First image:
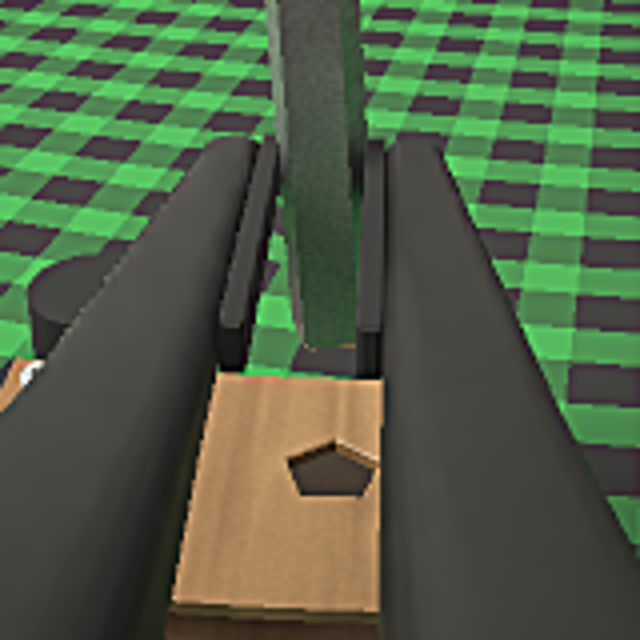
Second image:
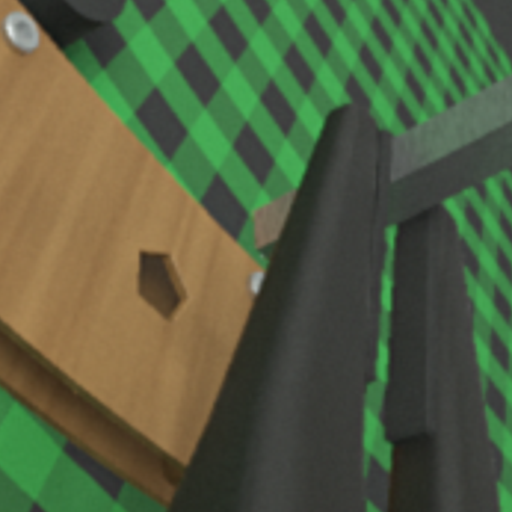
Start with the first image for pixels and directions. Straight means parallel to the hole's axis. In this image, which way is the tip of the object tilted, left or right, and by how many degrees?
Right, 4 degrees
